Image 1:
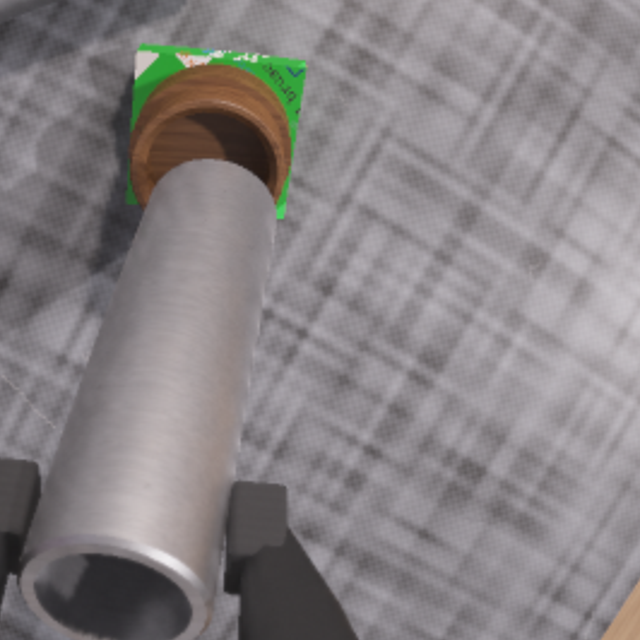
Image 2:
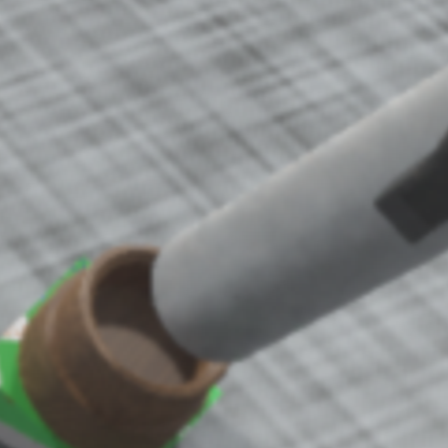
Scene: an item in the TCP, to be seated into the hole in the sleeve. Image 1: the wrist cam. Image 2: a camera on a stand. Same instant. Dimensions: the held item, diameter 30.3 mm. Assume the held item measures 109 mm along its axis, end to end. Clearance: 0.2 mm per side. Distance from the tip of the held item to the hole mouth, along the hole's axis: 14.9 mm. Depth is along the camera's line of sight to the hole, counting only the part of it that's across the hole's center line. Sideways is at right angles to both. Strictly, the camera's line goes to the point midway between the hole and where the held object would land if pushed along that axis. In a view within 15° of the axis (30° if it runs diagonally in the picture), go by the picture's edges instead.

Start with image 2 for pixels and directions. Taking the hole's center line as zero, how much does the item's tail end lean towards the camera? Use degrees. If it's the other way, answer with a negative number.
5
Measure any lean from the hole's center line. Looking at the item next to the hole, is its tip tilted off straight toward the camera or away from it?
Its tip is tilted off away from the camera.
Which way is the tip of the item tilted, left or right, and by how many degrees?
Left, 9 degrees
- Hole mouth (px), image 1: (207,173)
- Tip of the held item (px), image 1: (212,215)
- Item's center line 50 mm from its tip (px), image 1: (175,350)
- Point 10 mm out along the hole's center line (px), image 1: (204,188)
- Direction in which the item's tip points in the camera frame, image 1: [0.08, -0.75, 0.66]
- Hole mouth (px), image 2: (158,318)
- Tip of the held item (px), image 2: (212,296)
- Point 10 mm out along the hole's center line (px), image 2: (179,297)
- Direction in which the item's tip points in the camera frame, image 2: [-0.41, 0.44, 0.80]
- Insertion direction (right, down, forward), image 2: [-0.36, 0.59, 0.72]
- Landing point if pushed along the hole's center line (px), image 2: (180,328)
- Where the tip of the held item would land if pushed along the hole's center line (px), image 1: (215,192)
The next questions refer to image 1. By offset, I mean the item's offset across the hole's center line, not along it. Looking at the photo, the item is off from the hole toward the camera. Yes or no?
No
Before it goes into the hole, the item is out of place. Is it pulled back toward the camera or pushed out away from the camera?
Pushed out
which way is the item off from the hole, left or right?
right
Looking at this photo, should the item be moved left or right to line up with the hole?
It should be moved left.
